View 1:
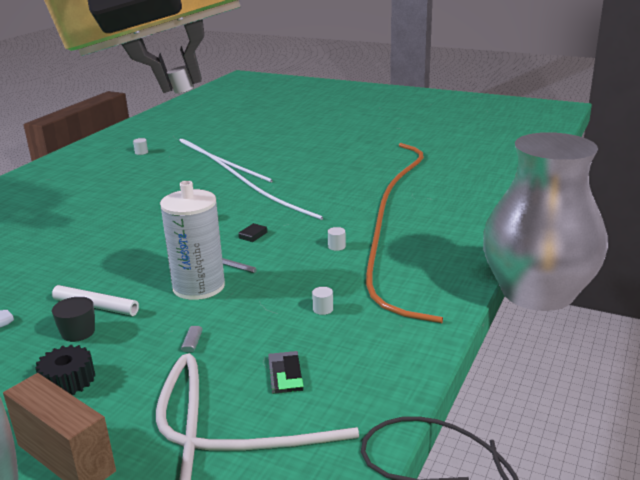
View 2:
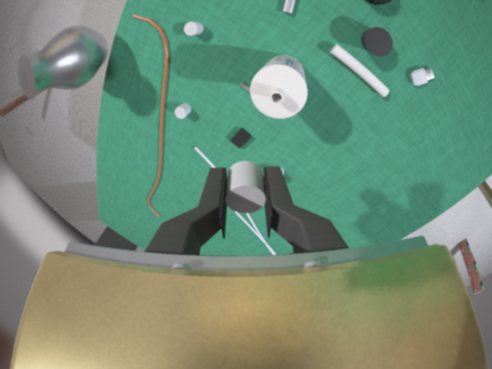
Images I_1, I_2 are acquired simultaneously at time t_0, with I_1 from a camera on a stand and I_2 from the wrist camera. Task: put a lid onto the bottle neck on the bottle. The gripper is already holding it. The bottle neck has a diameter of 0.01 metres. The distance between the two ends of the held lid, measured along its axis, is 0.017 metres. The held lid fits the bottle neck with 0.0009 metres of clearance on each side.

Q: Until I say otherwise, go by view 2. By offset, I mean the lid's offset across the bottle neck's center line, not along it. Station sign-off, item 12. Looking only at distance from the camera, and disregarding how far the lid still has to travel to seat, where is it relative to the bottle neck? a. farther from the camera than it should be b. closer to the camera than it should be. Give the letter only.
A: a

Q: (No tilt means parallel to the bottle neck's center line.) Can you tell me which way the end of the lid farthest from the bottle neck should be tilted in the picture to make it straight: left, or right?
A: Left
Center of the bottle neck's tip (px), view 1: [186, 183]
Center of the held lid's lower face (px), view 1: [184, 89]
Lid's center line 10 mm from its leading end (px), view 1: [180, 77]
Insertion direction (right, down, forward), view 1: [0.03, 0.89, 0.46]
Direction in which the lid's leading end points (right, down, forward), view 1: [0.26, 0.85, 0.46]
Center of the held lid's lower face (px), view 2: [245, 175]
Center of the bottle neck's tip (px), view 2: [276, 98]
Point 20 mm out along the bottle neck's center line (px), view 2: [273, 106]
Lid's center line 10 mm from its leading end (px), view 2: [245, 189]
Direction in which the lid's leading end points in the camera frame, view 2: [-0.01, -0.66, 0.75]
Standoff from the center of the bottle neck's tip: 74.2 mm
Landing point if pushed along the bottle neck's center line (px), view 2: [266, 116]
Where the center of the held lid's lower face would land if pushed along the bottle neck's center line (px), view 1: [194, 175]
